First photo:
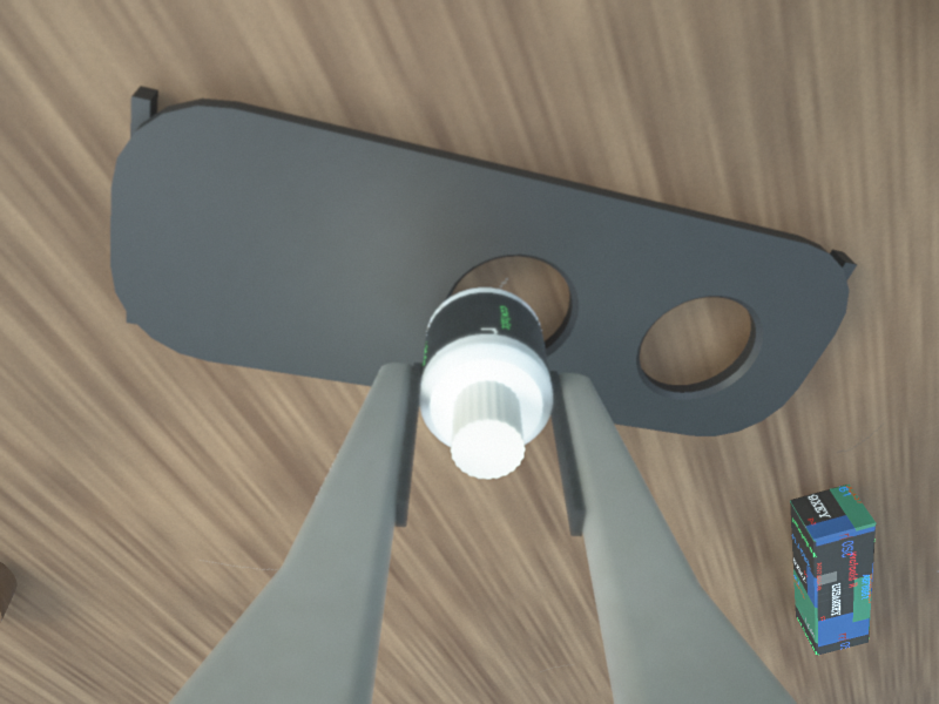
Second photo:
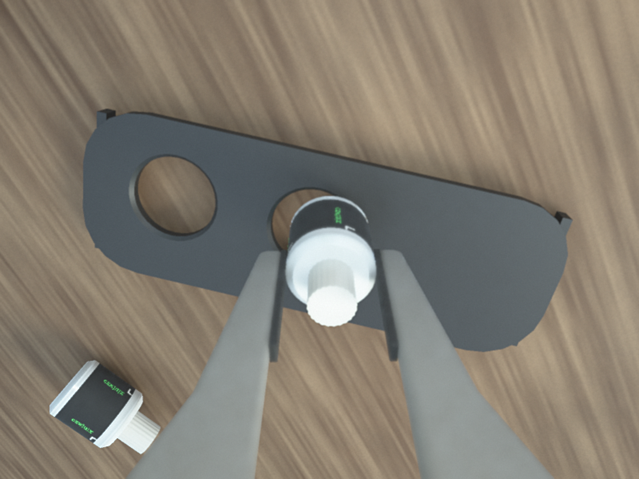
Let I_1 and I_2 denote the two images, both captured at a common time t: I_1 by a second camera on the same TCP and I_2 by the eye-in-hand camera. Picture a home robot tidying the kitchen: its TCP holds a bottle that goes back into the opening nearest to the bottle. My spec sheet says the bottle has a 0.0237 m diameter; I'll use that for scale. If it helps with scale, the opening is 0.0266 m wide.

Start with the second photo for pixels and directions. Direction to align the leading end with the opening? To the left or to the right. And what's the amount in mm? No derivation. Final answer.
Left, 5 mm

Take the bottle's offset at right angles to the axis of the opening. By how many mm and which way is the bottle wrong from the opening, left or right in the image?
5 mm right

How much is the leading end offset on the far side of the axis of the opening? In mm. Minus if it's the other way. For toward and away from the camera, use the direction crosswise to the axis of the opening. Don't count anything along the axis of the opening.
-4

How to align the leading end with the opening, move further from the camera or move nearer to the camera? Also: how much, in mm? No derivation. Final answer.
Further, 4 mm

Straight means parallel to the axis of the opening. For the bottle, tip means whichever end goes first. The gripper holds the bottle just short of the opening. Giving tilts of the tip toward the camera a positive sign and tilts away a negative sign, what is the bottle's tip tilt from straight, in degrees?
+4.5°

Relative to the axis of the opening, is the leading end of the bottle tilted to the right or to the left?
Left

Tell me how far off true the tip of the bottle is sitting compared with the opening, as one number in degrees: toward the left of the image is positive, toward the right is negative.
7.8°
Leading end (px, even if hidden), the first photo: (484,336)
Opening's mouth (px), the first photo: (510,315)
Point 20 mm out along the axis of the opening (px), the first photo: (526,373)
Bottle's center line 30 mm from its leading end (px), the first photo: (486,419)
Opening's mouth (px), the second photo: (311,231)
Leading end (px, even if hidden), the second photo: (329,229)
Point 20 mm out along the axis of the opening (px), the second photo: (302,258)
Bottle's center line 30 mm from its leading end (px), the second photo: (331,285)
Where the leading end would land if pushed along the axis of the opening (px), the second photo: (330,224)
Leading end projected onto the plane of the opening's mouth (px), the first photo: (481,325)
